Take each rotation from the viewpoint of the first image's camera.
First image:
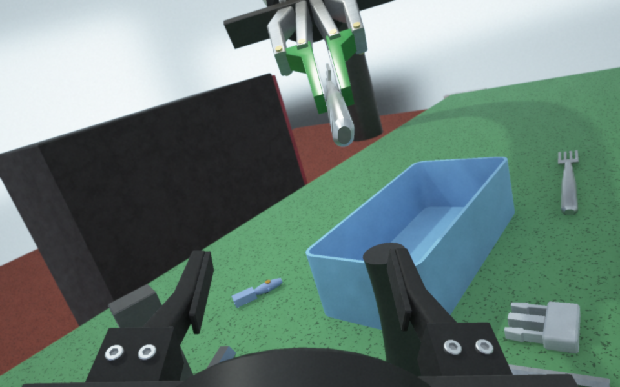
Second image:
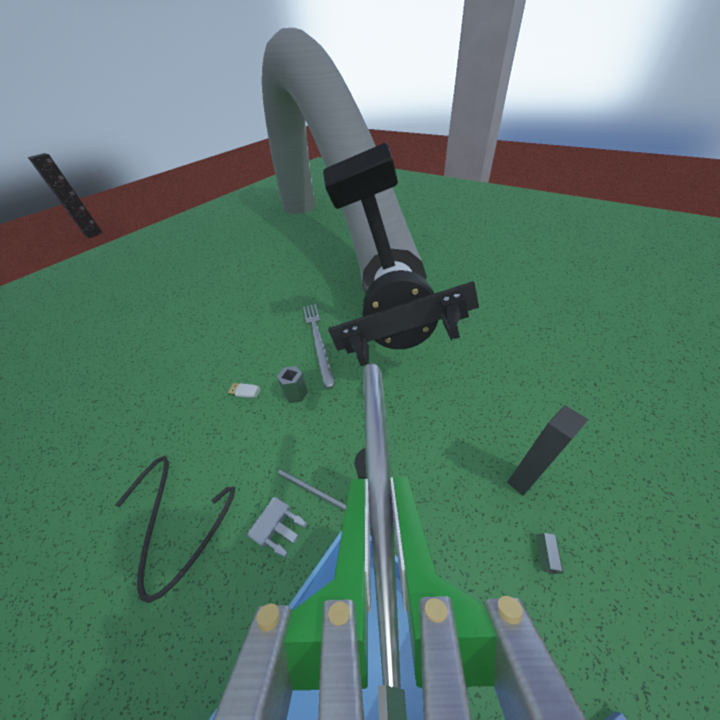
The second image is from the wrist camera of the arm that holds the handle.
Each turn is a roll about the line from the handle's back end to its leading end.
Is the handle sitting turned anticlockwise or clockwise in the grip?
Clockwise

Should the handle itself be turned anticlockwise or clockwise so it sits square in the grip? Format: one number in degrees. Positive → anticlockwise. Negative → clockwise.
14.8
